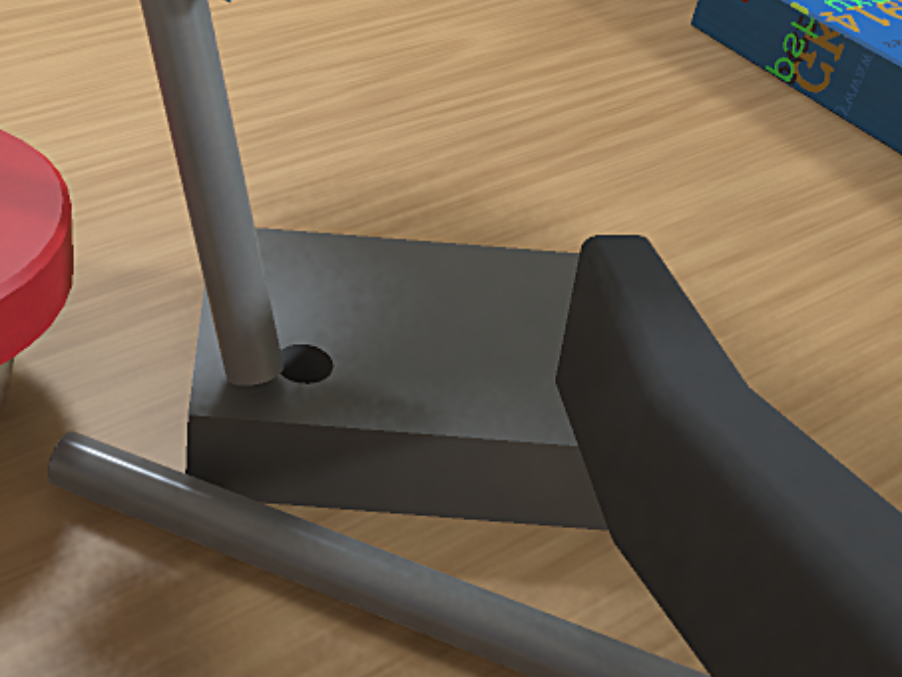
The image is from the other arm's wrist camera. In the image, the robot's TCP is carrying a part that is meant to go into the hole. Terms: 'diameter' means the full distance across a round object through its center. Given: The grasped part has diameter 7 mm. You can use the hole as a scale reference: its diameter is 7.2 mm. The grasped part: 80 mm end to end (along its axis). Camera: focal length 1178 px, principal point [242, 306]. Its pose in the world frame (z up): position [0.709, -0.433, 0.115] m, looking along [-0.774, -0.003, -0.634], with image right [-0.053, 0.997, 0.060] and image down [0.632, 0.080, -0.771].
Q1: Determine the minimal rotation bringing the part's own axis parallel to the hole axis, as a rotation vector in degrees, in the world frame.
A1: [-16, 15, 0]

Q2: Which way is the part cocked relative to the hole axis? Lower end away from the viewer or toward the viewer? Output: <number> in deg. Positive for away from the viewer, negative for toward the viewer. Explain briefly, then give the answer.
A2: If it were straight, the part would be seen about 48° from end-on
It's seen about 64° from end-on
Its rear end leans 64 - 48 = 16° away from the viewer, so its lower end points toward the viewer
Answer: -16

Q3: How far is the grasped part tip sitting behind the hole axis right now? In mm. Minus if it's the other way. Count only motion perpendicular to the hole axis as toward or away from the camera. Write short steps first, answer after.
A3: Lower end at [255, 371], hole at [303, 363]
Gap along the axis ≈ 1.5 mm
Pushed straight in, it lands at [254, 380]
Its miss has a component of 22.0 px toward the viewer
Scale that way ≈ 5.58 px/mm
Offset = 22.0 / 5.58 = 3.9 mm
Answer: -3.9

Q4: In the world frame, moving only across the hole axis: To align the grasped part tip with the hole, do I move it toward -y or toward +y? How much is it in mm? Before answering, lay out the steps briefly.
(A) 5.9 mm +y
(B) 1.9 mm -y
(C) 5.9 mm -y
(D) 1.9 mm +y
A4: Move to the right ≈ 5.7 mm, along [0.04, 1.00, 0.00]
Move away from the viewer ≈ 3.9 mm, along [-1.00, 0.04, 0.00]
y: 5.7 × 1.0 + 3.9 × 0.04 = 5.9 mm
Answer: A

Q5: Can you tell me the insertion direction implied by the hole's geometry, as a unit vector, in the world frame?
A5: [0.00, 0.00, -1.00]

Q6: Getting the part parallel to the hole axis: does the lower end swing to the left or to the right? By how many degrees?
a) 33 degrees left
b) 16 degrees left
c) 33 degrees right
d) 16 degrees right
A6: b

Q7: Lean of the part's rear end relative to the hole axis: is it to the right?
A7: No

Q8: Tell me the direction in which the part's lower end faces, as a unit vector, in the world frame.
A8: [0.26, 0.27, -0.93]
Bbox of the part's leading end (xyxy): [226, 357, 283, 385]
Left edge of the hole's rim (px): [274, 360]
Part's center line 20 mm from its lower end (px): [220, 214]
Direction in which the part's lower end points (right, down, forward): [0.20, 0.90, 0.38]
